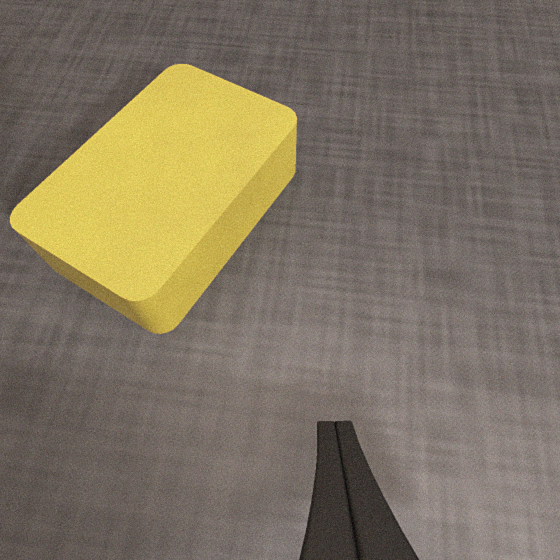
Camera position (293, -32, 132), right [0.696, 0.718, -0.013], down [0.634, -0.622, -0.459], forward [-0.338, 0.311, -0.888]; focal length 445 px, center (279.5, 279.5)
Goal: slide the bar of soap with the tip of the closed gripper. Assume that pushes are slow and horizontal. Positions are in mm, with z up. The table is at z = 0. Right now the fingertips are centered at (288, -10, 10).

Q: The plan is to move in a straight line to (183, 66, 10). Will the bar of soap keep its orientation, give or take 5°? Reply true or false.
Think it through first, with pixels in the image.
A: The push goes from (333, 429) to (269, 89).
In the image, it goes mostly up.
The center of mass is at (171, 189).
The push's line passes right of the center of mass.
Pushing up, right of the center of mass, turns it counterclockwise.
Answer: false

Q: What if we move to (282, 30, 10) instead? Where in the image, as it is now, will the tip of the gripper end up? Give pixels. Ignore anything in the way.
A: (412, 313)

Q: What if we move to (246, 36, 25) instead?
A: (341, 202)

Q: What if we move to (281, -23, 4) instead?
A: (280, 446)
